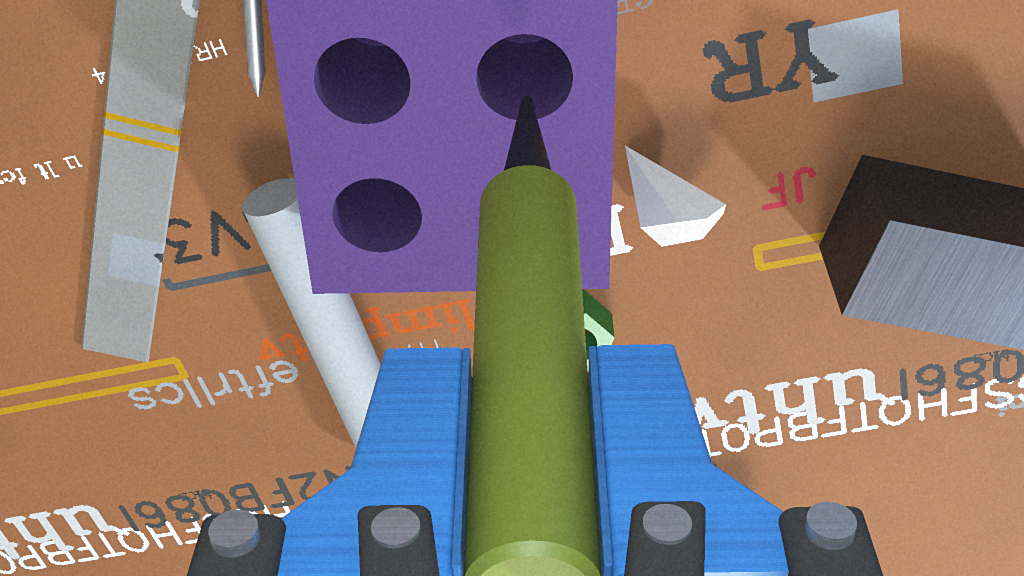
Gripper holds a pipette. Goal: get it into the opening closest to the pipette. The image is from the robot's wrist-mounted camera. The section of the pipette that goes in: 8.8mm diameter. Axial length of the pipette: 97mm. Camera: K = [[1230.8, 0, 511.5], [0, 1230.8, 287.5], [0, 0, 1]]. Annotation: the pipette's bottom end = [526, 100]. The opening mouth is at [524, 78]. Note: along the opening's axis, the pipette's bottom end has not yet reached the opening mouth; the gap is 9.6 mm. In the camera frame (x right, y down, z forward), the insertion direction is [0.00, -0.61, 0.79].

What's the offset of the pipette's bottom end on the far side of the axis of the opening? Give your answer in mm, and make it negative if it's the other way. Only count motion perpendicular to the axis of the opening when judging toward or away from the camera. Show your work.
Tip at [526, 100], opening at [524, 78]
Gap along the axis ≈ 9.6 mm
Pushed straight in, it lands at [526, 72]
Its miss has a component of 6.4 px to the near side
Scale that way ≈ 5.44 px/mm
Offset = 6.4 / 5.44 = 1.2 mm
Answer: -1.2
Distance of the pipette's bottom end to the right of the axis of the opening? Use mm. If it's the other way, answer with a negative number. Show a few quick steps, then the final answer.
Tip at [526, 100], opening at [524, 78]
Gap along the axis ≈ 9.6 mm
Pushed straight in, it lands at [526, 72]
Its miss has a component of 1.9 px right
Scale that way ≈ 6.06 px/mm
Offset = 1.9 / 6.06 = 0.3 mm
Answer: +0.3
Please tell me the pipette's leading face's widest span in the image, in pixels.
11 px
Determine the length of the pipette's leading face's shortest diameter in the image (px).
10 px
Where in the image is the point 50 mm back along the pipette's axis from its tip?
[529, 295]
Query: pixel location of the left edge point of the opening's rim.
[476, 79]
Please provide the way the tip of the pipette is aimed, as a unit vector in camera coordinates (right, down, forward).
[0.00, -0.61, 0.79]
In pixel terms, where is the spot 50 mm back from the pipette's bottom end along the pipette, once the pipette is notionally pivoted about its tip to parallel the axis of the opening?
[529, 295]
